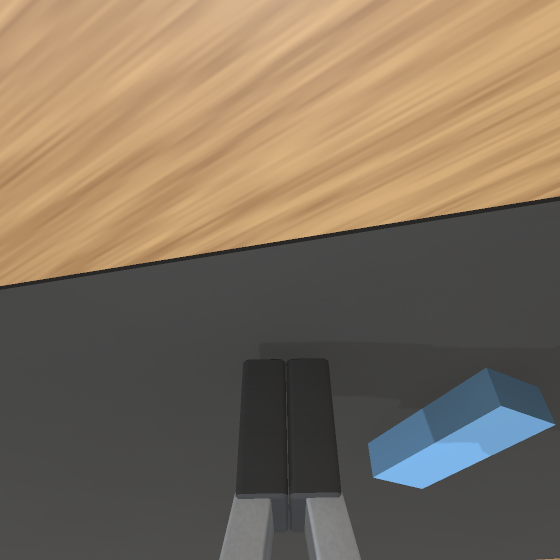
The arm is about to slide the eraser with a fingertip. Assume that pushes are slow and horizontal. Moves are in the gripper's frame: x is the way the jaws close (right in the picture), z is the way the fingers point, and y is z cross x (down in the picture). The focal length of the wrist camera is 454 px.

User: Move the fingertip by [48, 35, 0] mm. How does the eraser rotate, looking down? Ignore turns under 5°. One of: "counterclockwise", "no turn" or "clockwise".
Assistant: counterclockwise

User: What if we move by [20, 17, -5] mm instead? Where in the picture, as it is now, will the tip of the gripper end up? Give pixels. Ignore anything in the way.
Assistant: [360, 431]

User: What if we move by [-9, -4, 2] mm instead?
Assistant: [250, 370]
